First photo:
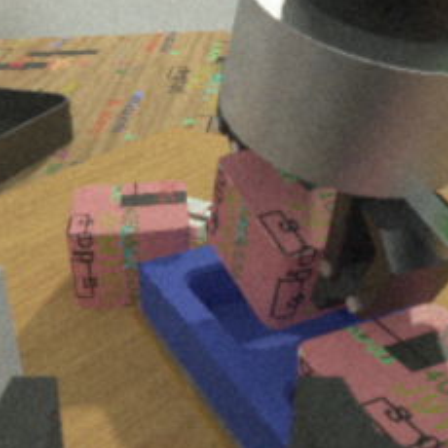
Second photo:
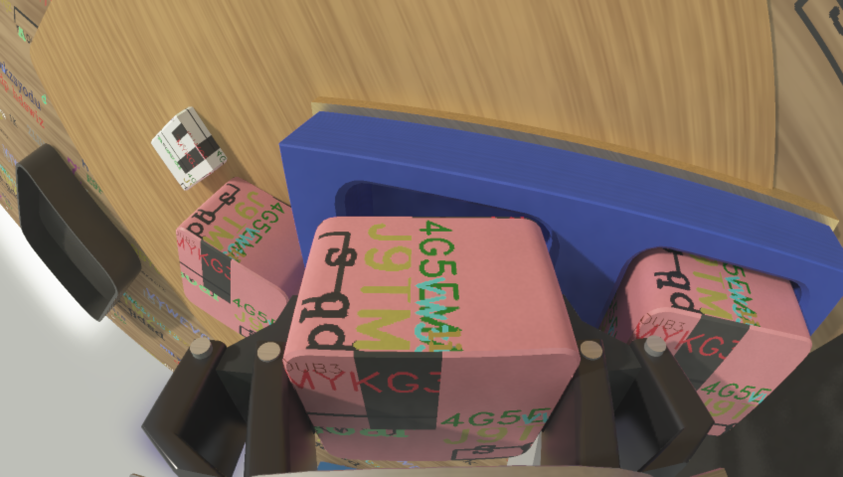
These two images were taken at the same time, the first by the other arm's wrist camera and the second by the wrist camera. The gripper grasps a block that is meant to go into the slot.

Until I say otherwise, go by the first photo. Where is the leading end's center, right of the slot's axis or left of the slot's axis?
Right
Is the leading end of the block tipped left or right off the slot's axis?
Left
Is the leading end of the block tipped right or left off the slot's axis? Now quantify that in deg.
9° left
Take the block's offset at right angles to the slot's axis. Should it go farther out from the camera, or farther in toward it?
Farther in toward the camera, 3.0 mm.
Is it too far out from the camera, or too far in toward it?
Too far out from the camera, 3.0 mm.
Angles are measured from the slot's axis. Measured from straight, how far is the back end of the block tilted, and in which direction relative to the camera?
16°, toward the camera
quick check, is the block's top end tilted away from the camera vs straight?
no
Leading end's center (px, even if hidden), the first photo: (296, 262)
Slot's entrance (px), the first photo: (280, 290)
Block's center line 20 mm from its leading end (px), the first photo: (306, 221)
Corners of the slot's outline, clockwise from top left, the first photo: (180, 275), (307, 241), (392, 306), (248, 350)
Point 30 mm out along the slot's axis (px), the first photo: (281, 215)
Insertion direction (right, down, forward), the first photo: [0.07, 0.87, 0.49]
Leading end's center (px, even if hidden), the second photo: (427, 294)
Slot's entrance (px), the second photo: (437, 283)
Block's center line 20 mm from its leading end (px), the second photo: (429, 360)
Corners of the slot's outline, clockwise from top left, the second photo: (338, 182), (557, 227), (516, 362), (357, 319)
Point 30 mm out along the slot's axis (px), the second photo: (400, 370)
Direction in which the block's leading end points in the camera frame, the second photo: [0.00, -0.66, 0.75]
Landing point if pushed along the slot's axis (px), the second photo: (439, 268)
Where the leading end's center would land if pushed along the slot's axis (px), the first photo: (295, 286)
